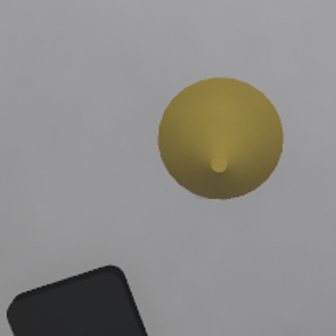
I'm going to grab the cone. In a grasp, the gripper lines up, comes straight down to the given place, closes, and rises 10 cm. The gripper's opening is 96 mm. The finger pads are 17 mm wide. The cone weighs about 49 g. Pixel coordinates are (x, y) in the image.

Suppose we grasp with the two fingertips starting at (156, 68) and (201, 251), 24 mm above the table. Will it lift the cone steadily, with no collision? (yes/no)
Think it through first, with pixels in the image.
Way in: clear.
The fingers overlap it by 6 mm from their tips.
They meet a corner or a slope.
That's too steep for friction to hold.
Answer: no
